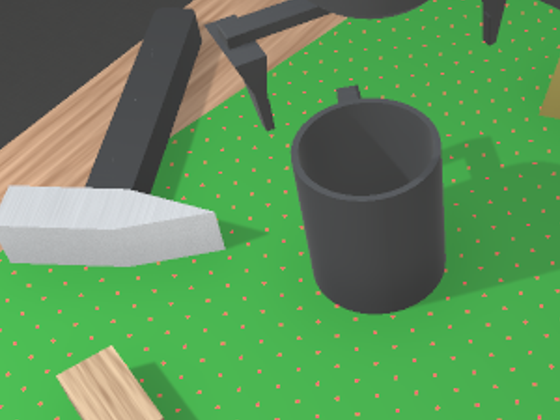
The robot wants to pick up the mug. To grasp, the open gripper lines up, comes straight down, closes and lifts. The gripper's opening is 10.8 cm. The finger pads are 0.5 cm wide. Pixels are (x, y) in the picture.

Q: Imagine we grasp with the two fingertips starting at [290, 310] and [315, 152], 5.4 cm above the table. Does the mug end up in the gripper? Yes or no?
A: No
